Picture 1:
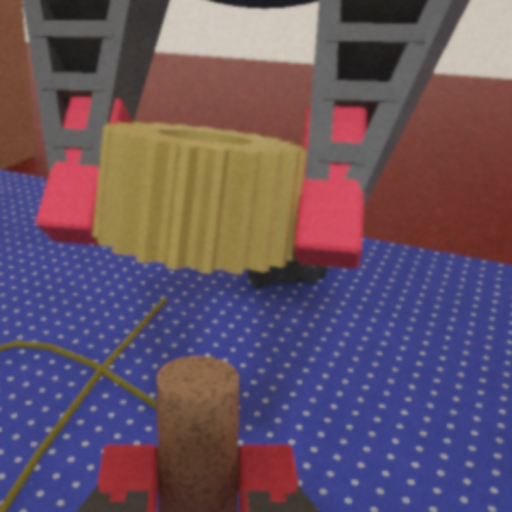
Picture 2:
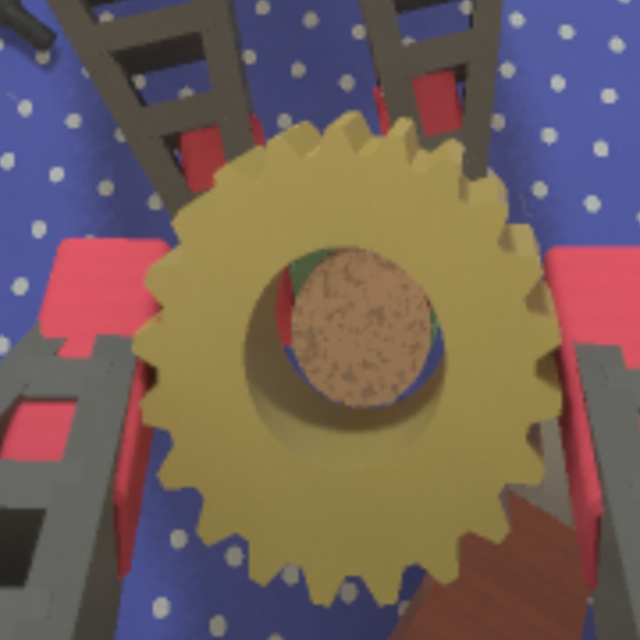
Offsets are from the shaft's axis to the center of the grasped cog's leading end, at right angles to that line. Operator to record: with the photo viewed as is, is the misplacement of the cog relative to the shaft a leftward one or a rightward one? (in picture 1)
Leftward
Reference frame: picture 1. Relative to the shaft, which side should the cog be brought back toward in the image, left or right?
Right
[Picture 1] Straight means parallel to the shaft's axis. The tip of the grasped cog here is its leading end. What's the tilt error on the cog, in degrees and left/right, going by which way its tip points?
6.5° left
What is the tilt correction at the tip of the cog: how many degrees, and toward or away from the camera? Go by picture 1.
6.0° away from the camera
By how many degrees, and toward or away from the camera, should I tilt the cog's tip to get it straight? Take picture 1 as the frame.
6.0 degrees, away from the camera.
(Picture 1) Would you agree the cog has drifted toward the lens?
Yes
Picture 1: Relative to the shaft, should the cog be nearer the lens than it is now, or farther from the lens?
Farther
